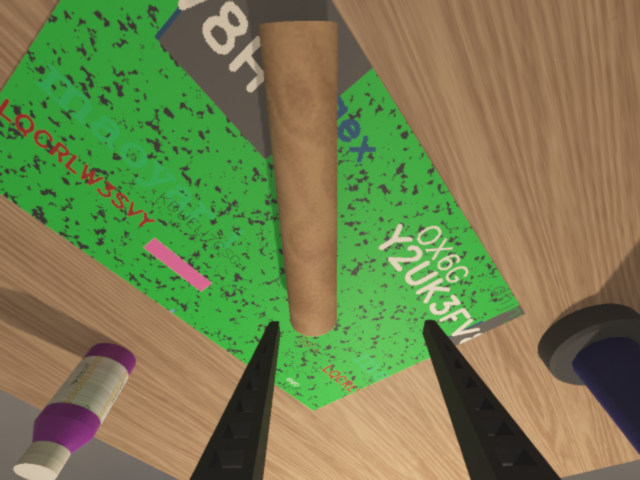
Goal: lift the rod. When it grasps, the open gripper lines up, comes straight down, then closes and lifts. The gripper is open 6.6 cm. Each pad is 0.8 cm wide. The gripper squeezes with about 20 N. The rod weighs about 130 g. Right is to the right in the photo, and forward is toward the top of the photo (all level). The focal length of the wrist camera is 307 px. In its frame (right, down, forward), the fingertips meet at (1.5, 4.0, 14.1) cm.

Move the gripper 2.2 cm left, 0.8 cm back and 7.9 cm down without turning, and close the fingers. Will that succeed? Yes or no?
Yes
